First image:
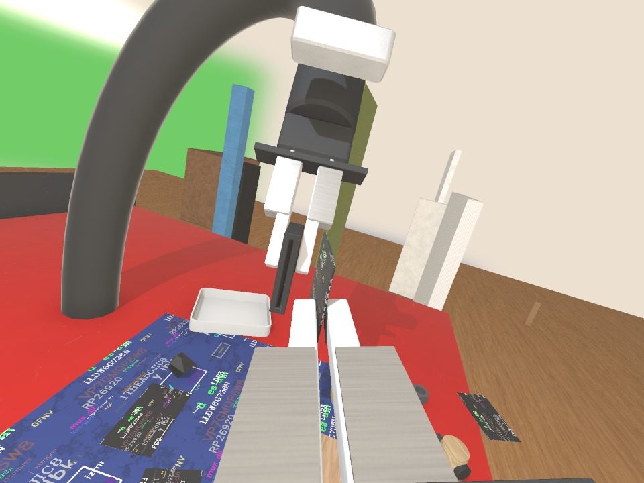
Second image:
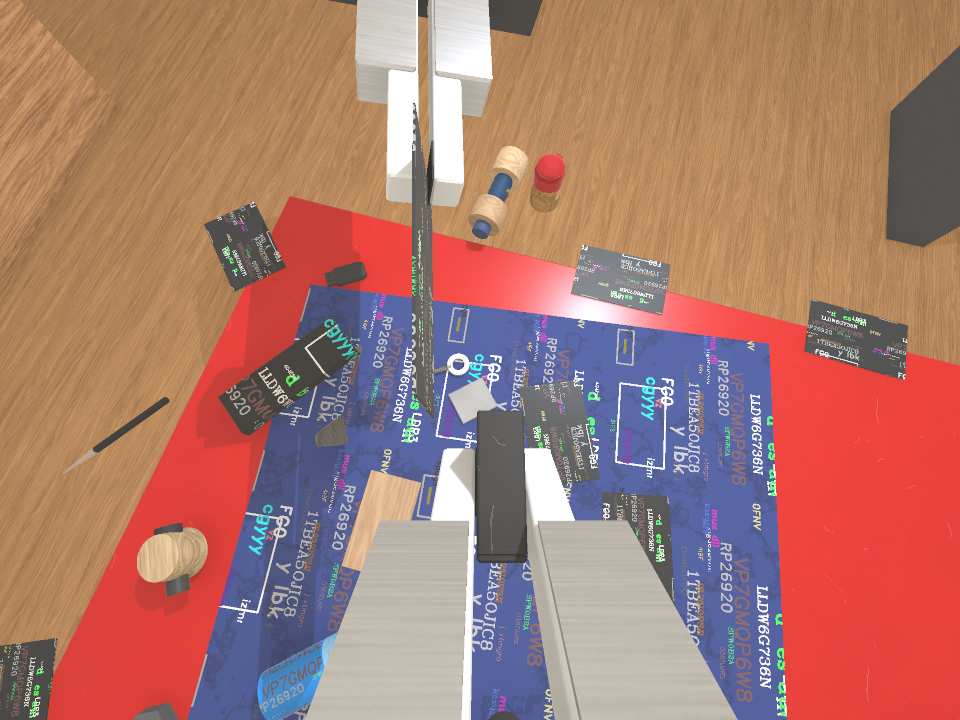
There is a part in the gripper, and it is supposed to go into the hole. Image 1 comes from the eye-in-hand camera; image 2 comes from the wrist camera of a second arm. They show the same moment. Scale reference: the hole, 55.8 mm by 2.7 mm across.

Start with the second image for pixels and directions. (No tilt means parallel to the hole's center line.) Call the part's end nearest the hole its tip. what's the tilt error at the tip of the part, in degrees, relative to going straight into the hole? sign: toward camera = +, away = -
-3°

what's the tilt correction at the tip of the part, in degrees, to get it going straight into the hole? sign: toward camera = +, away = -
+3°

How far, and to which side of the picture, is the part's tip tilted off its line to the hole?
2° to the right

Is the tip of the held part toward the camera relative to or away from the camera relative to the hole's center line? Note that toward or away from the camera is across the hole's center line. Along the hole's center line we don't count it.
toward

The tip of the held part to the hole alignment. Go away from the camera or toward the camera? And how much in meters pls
0.0150 m away

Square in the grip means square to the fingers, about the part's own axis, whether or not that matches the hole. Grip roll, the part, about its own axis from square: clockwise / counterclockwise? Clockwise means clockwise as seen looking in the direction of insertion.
clockwise

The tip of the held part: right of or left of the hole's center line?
left

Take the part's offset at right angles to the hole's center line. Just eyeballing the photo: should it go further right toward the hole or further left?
It should go further right.

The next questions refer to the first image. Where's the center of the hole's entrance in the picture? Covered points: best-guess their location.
(284, 275)

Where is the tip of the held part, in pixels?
(317, 263)

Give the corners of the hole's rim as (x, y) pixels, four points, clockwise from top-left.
(289, 240), (293, 241), (279, 308), (275, 307)

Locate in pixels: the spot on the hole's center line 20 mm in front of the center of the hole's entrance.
(280, 286)

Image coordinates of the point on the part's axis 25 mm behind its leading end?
(318, 275)

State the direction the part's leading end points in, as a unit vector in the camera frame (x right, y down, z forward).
[-0.04, -0.23, 0.97]

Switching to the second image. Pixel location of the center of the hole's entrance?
(496, 427)

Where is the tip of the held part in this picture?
(425, 408)

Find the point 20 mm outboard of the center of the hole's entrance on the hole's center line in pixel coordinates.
(495, 369)

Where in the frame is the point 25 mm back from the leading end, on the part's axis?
(424, 330)

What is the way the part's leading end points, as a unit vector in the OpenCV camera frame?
[0.04, 0.97, -0.24]

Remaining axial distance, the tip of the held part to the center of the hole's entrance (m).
0.0033 m

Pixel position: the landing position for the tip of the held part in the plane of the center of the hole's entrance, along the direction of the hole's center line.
(425, 419)

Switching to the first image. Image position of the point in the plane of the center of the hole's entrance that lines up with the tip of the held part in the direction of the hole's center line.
(317, 262)

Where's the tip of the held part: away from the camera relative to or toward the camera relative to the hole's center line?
toward

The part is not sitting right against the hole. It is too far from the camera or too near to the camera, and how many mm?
Too near to the camera, by 15.6 mm.

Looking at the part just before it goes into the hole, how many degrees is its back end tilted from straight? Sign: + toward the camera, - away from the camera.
+3°

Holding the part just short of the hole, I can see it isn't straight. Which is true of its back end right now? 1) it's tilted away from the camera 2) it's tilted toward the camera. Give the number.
2
